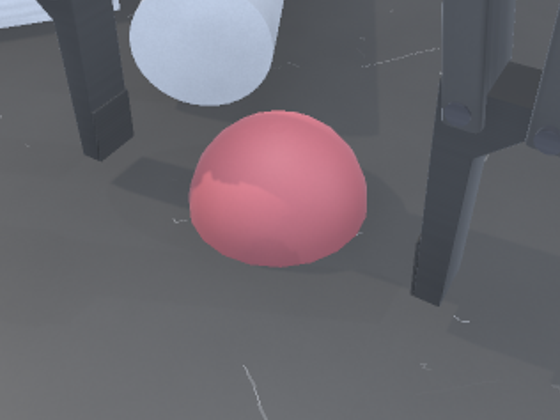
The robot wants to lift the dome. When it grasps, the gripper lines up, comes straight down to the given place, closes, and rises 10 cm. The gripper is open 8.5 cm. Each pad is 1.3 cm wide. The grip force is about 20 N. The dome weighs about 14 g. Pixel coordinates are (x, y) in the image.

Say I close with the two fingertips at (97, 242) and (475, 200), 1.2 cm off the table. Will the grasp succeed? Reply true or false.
false
